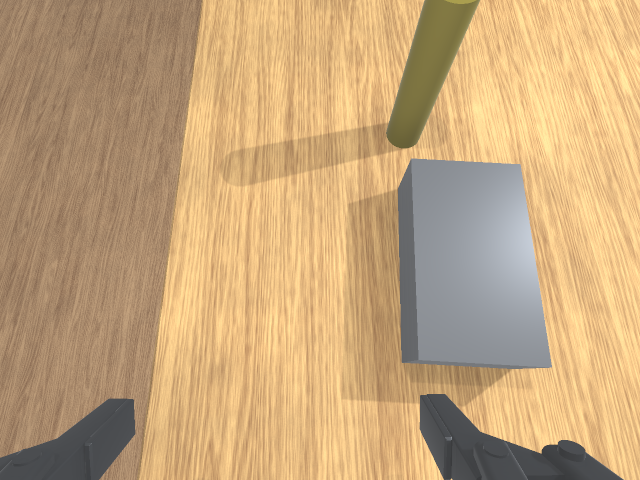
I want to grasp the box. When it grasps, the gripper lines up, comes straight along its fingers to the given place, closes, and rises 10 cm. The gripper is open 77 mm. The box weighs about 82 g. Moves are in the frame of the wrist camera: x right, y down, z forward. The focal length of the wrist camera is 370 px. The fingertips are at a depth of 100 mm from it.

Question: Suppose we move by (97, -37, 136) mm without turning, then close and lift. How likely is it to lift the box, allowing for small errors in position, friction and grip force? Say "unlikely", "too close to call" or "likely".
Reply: likely

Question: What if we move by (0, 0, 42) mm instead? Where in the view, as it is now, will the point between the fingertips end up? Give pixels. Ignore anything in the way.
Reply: (290, 362)

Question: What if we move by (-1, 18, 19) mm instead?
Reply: (281, 442)

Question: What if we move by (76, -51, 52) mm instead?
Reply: (477, 230)
